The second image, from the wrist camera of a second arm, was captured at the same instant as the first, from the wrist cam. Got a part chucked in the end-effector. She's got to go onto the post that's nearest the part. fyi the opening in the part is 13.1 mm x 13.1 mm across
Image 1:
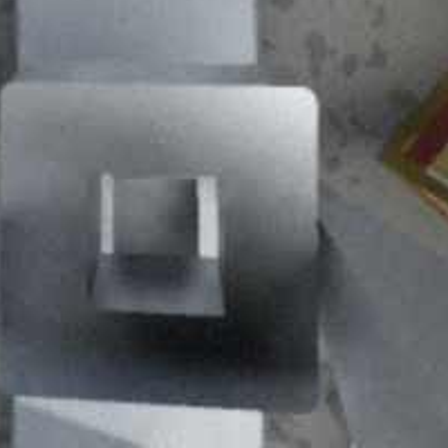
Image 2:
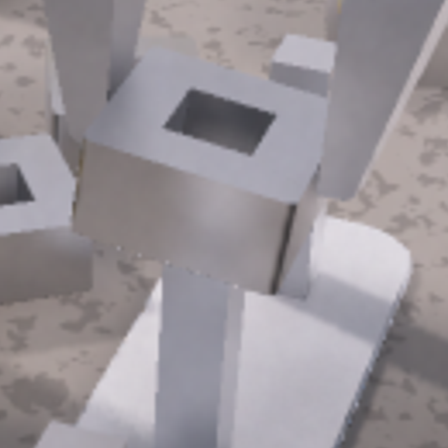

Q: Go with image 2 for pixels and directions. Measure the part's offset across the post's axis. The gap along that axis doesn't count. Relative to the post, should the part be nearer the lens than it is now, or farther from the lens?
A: Farther
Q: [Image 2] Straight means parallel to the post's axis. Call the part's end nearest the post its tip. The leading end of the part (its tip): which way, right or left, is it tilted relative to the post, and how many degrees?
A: Left, 6°
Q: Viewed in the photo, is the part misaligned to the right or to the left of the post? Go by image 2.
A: Left
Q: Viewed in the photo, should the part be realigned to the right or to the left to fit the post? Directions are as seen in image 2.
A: Right
